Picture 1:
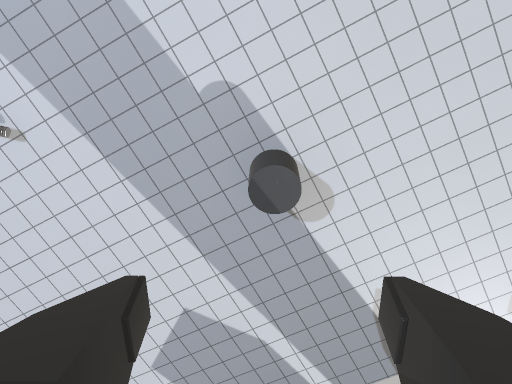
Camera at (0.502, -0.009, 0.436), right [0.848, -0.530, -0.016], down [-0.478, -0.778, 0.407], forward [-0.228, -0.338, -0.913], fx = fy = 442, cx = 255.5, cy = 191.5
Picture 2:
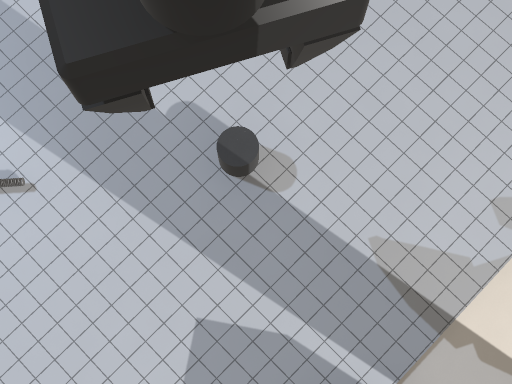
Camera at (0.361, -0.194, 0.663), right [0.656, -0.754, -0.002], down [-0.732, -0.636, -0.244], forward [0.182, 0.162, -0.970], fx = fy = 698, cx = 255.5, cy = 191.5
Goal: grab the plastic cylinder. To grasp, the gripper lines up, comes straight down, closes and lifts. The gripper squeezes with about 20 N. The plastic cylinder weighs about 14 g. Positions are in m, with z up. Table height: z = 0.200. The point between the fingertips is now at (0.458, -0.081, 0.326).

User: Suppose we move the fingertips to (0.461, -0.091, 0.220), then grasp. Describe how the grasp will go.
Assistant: It's held firmly, and lifts cleanly.

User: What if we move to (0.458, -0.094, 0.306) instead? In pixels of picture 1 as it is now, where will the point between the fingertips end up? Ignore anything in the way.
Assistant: (282, 287)

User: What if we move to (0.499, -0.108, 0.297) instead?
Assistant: (399, 252)
